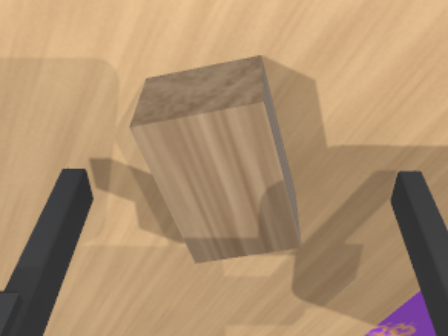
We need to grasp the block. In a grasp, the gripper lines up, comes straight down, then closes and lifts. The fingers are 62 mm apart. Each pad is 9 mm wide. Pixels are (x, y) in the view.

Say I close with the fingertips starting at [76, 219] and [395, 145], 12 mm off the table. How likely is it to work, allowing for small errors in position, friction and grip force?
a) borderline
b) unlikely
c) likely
a
